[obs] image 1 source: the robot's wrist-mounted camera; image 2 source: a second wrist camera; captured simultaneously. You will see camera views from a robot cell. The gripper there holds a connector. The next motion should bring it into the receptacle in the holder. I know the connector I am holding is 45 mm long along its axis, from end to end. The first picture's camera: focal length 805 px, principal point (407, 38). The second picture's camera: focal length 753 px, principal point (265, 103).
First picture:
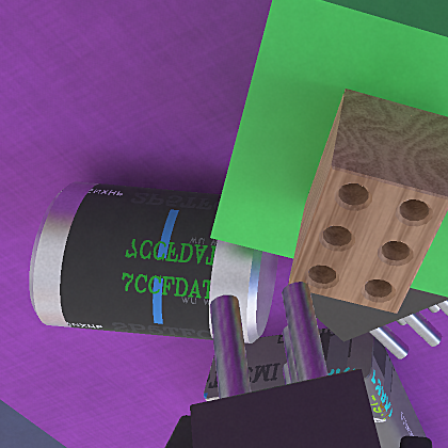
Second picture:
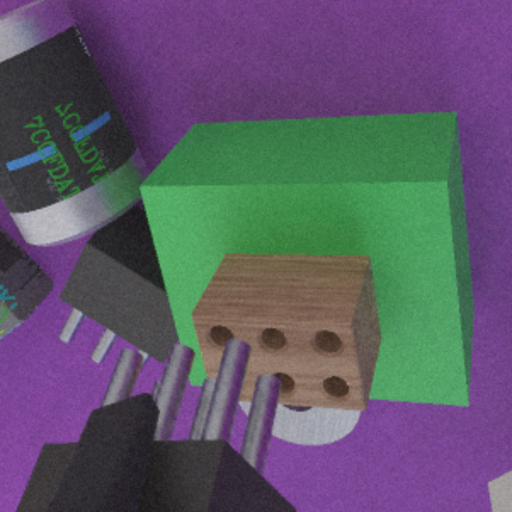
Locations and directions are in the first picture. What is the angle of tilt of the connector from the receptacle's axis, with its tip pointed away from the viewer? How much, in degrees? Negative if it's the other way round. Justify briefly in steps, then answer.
If it were straight, the connector would be seen about 55° from end-on
It's seen about 58° from end-on
Its tail end leans 58 - 55 = 3° away from the viewer, so its tip points toward the viewer
Answer: -3
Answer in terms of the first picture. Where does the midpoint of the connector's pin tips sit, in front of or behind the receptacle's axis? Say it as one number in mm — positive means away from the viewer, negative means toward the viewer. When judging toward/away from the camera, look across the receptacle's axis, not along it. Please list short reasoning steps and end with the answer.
The first picture: tip at (261, 336), receptacle at (366, 246)
The second picture: tip at (199, 368), receptacle at (277, 363)
Let g be the gap along the axis, d the offset away from the first picture's camera, and s the offset to the right in the first picture
s ≈ -16.3 mm
In the first picture it looks 17.5 mm out along the axis: 0.75 g + 0.66 d + 0.04 s = 17.5
In the second picture it looks -13.3 mm across the axis (right is positive): -0.84 d + 0.55 s = -13.3
Solving: g = 19.7 mm, d = 5.2 mm
Answer: 5.2
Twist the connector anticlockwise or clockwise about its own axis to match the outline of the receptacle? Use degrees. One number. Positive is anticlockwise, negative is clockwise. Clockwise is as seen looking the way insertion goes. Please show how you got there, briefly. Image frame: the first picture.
Across its tip, its midline runs from (218, 345) to (304, 328)
Matched to the receptacle, that would run from (218, 339) to (303, 333)
So it's rolled about 13° anticlockwise
Answer: -13
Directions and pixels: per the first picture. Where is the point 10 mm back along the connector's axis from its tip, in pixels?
(269, 388)
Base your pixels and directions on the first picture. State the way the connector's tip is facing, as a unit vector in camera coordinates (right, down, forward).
[-0.27, -0.61, 0.75]
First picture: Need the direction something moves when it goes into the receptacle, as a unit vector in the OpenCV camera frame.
[0.05, -0.55, 0.83]
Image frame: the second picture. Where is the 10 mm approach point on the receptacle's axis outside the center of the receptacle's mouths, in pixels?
(264, 397)
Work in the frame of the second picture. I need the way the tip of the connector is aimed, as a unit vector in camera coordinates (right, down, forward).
[0.20, -0.67, 0.71]
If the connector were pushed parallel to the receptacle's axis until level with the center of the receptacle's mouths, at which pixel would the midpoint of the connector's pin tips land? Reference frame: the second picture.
(232, 303)
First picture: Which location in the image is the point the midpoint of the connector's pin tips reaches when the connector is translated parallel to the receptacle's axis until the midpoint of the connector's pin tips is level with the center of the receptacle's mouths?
(281, 250)
